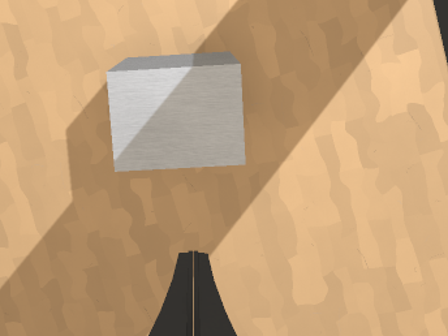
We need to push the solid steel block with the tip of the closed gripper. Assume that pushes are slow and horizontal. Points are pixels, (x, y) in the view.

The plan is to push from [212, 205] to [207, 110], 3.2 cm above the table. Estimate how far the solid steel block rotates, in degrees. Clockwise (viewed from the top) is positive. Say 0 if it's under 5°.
-20
